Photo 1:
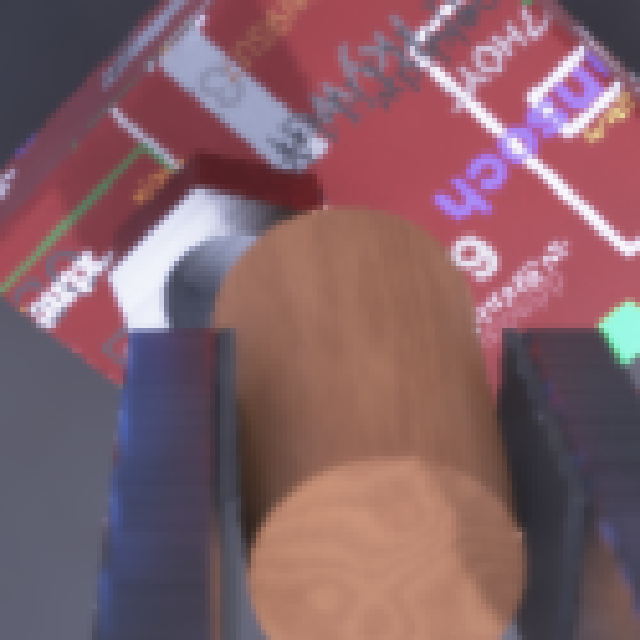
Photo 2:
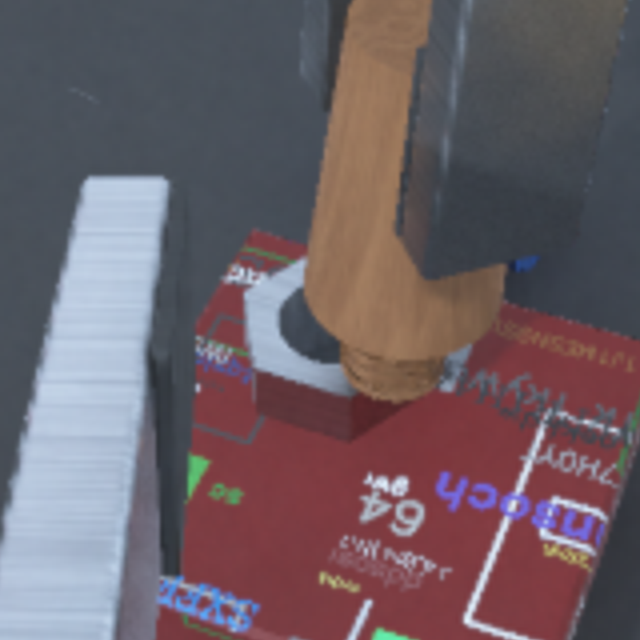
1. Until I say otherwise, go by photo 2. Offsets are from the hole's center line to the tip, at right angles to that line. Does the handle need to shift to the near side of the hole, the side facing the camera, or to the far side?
far

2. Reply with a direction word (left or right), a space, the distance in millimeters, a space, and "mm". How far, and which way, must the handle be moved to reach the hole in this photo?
left 8.7 mm

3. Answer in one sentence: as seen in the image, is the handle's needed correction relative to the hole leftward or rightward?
Its needed correction is leftward.

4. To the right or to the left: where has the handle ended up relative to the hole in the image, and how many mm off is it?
To the right, 8.7 mm

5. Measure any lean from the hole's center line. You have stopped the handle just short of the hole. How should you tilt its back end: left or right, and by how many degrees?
Left, 3.4°
